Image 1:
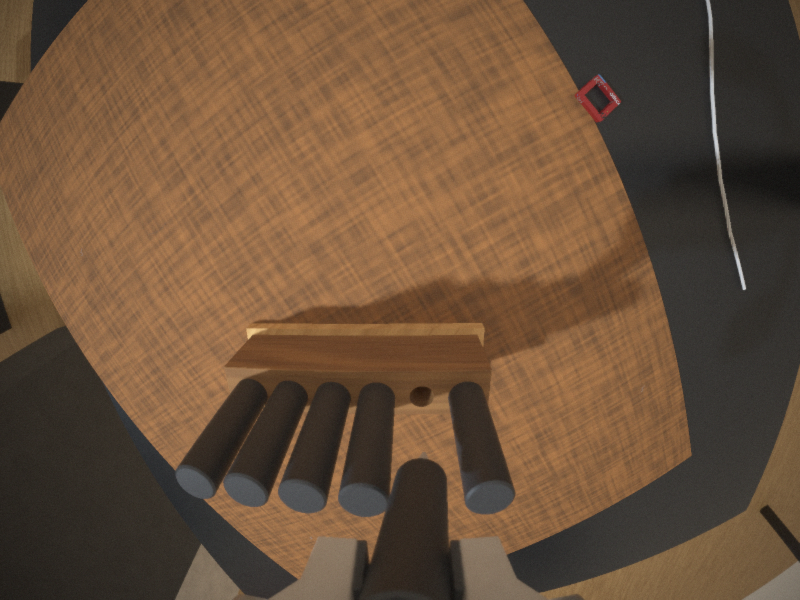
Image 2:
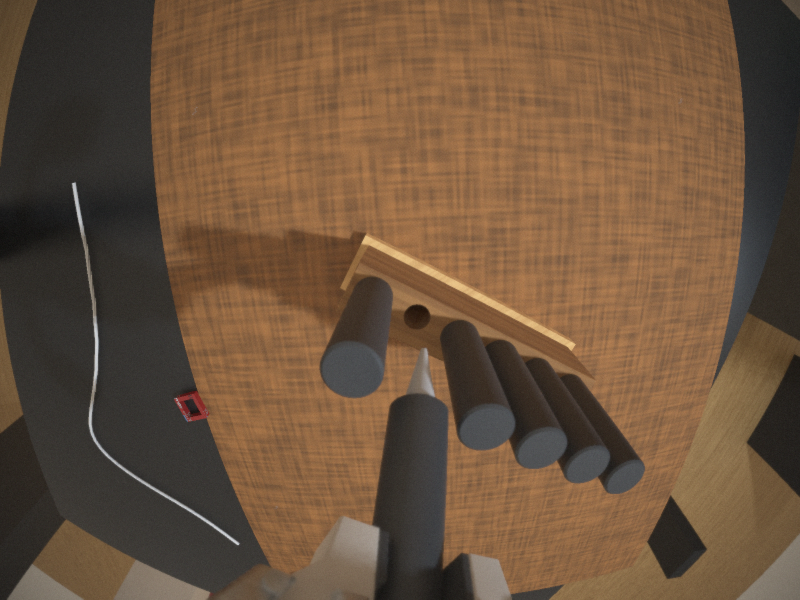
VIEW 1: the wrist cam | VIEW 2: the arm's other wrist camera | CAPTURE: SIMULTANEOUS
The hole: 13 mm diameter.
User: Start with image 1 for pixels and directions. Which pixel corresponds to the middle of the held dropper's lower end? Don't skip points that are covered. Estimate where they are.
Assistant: (424, 454)
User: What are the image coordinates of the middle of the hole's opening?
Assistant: (421, 396)
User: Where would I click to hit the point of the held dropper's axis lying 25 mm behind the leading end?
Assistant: (421, 477)
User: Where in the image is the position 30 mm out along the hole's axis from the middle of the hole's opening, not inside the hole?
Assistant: (423, 431)
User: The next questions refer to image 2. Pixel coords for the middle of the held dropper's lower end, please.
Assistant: (423, 350)
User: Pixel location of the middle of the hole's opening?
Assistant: (417, 317)
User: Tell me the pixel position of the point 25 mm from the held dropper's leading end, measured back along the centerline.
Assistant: (419, 403)
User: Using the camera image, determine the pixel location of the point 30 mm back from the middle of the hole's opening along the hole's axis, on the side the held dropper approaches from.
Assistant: (418, 342)
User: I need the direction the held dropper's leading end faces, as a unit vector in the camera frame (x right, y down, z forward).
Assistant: [0.09, -0.61, 0.79]
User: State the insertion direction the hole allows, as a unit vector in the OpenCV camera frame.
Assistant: [0.00, -0.31, 0.95]
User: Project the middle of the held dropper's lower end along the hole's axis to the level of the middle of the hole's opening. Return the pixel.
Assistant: (420, 311)
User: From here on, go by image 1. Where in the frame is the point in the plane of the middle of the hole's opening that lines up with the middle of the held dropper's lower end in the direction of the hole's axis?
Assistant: (421, 401)
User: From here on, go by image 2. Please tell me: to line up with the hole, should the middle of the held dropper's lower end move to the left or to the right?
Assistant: Left
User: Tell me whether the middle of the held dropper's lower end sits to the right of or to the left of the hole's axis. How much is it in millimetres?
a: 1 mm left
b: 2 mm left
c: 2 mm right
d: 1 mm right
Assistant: c
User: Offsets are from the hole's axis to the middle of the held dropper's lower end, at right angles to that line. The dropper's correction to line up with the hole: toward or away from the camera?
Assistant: Away
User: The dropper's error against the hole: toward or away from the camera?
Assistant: Toward
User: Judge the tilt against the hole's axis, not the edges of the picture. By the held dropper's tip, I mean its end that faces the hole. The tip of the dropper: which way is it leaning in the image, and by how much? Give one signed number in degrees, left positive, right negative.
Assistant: -6.4°
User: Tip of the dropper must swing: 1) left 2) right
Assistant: 1
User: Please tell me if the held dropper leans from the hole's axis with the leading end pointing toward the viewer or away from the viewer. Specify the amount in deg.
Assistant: 19.2° toward
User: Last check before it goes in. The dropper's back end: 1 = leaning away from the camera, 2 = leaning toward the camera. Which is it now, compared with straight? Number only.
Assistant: 1
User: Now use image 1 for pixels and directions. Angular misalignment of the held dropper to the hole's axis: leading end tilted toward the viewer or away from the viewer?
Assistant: Away
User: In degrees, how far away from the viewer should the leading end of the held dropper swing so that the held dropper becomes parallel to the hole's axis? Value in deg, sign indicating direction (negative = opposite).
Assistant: -19.9
